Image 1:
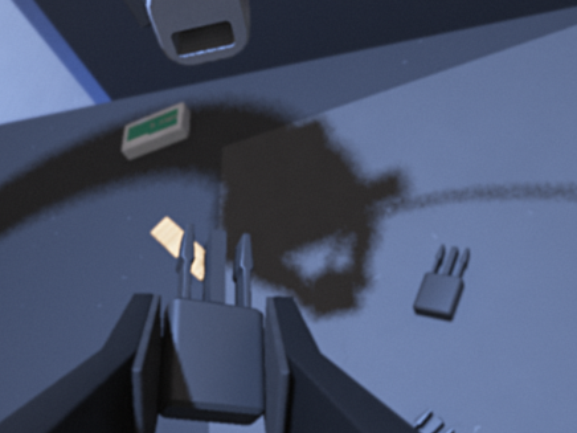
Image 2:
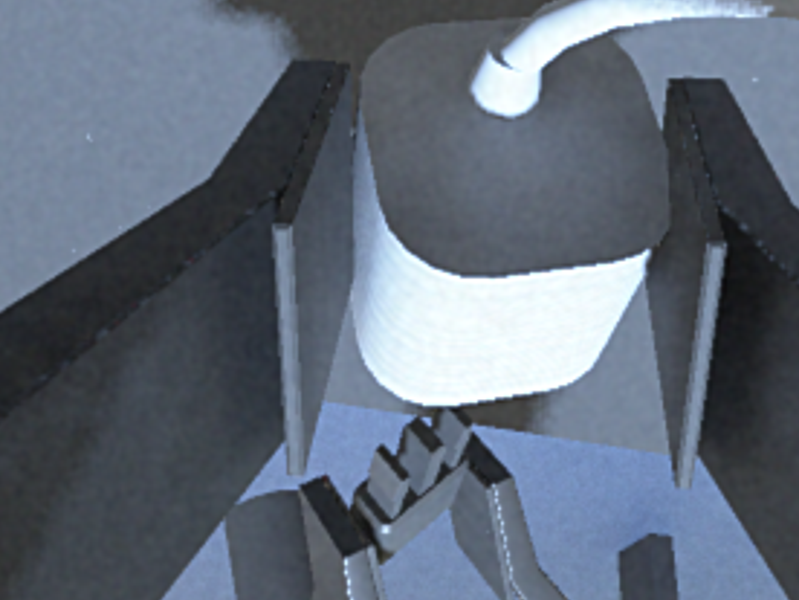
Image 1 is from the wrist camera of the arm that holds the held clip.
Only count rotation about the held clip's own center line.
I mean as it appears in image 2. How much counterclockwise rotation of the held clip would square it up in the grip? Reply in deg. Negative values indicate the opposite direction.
-15
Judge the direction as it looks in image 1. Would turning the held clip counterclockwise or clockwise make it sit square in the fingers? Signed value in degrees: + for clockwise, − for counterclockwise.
-15
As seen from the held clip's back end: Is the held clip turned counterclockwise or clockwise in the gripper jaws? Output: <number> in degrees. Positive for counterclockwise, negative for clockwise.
-15
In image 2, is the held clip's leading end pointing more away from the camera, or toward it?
toward
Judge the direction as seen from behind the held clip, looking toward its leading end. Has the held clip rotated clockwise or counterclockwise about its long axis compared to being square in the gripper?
clockwise
